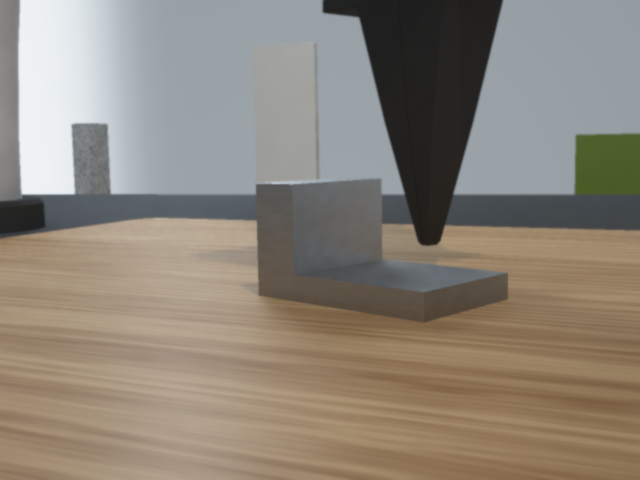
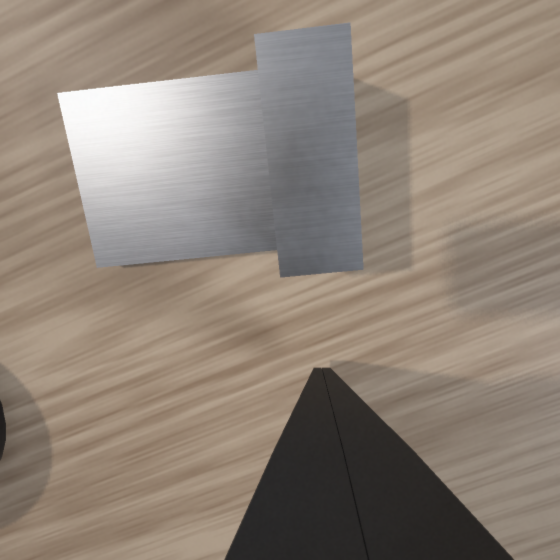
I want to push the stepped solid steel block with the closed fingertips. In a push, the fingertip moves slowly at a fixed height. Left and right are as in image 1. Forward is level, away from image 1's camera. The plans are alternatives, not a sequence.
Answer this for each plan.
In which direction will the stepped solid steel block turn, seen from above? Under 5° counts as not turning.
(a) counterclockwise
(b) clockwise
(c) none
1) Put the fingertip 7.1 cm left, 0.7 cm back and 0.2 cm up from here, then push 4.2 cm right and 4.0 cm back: b
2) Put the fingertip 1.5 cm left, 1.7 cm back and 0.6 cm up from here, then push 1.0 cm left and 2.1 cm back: c
